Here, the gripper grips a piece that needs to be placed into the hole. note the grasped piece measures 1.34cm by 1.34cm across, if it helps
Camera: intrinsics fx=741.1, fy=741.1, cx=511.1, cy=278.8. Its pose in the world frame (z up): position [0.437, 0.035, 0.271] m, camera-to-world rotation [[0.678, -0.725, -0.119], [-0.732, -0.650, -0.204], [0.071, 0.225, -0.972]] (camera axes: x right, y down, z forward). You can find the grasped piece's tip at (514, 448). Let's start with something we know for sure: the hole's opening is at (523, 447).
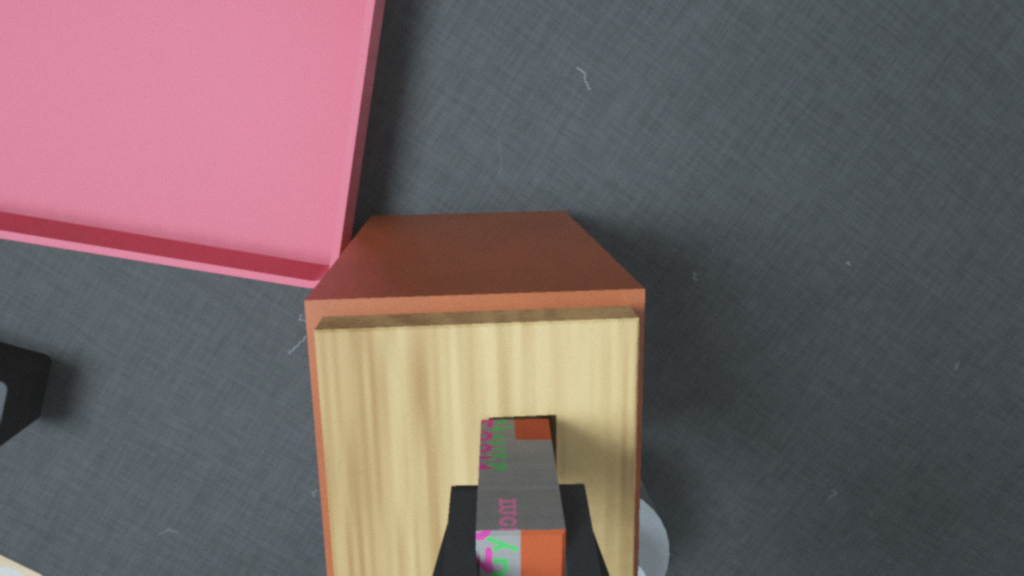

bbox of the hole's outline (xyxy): [488, 414, 556, 479]
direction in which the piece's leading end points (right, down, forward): [-0.02, -0.25, 0.97]
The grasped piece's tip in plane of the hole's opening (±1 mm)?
yes
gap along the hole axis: 0.9 mm
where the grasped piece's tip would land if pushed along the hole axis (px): (514, 446)
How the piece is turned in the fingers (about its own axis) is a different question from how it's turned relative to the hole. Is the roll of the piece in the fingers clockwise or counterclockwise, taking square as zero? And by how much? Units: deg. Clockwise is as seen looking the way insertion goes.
0°
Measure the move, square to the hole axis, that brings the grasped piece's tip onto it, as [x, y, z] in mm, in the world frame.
[1.1, -1.5, 0.0]
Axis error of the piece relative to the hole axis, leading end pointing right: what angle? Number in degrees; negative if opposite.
3
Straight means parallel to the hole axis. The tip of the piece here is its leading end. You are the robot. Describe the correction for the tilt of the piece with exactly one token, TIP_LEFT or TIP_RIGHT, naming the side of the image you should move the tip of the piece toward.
TIP_LEFT
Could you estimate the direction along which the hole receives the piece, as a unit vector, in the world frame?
[0.00, 0.00, -1.00]
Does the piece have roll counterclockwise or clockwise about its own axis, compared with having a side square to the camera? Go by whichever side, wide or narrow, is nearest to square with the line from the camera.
clockwise
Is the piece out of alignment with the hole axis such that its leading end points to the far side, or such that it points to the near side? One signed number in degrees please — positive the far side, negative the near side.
-1
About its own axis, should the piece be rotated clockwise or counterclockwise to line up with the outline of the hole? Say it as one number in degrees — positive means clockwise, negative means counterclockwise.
-1
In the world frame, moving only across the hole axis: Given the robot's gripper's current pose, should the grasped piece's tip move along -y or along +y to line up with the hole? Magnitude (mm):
-y, 1.5 mm
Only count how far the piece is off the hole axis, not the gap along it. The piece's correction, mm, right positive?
1.8 mm
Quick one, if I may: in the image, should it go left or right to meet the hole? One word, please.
right
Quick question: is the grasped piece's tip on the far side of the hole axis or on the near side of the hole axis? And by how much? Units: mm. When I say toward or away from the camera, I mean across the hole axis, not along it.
near side, 0.5 mm
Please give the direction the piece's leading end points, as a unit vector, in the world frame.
[0.06, -0.02, -1.00]
